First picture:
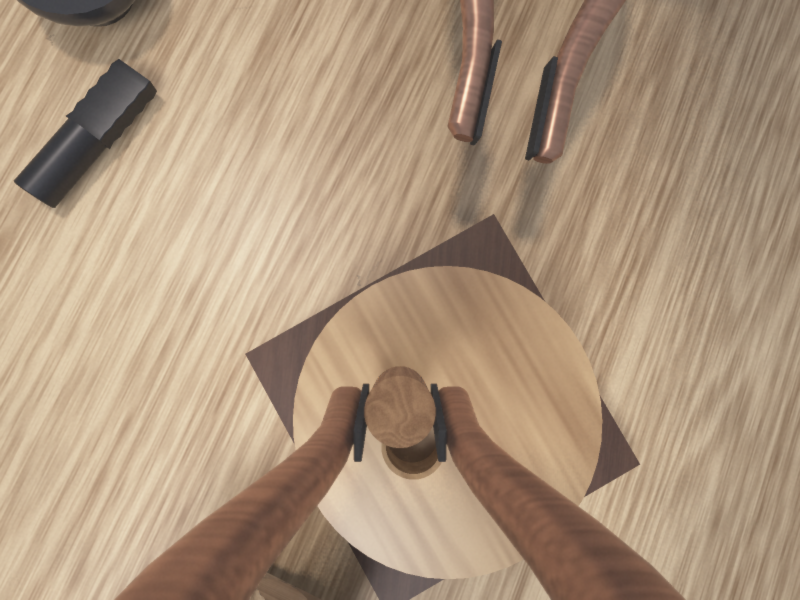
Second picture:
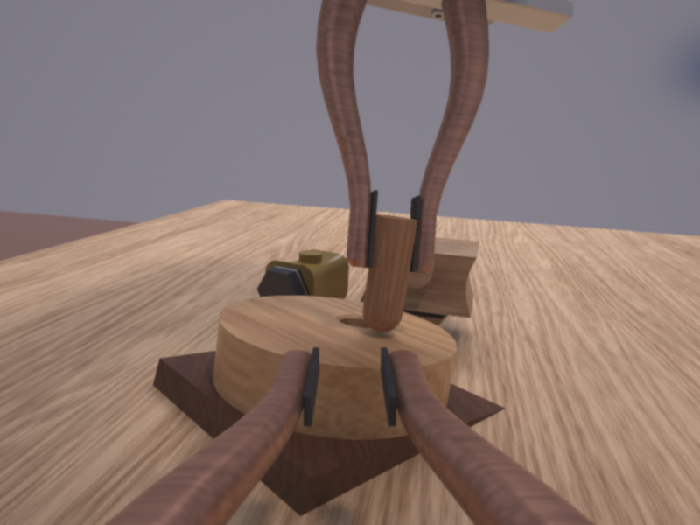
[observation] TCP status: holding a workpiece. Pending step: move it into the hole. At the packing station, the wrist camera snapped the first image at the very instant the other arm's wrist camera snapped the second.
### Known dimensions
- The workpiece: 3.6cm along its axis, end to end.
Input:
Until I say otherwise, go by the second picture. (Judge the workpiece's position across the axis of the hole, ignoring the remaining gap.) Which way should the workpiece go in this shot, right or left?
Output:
It should go left.

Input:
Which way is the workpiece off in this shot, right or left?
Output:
It's off to the right.

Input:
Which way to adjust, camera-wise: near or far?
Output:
Far.

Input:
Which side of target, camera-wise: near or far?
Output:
Near.
